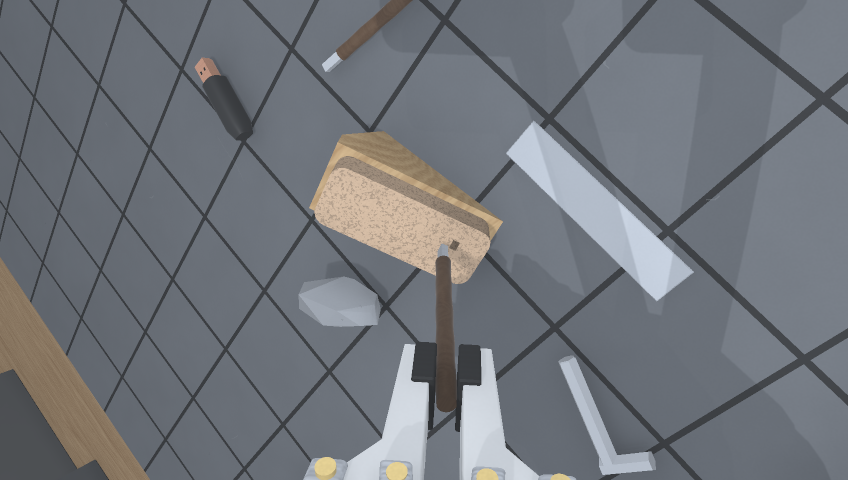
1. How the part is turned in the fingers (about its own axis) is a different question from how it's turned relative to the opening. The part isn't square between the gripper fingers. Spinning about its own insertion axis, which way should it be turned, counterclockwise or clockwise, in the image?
counterclockwise

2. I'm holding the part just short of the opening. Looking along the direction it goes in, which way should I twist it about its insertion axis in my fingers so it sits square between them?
Counterclockwise

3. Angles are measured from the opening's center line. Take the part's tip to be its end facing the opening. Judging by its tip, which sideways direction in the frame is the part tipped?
Left

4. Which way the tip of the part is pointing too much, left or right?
It points too much to the left.

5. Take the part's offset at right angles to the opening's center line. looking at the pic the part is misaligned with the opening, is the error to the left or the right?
to the left
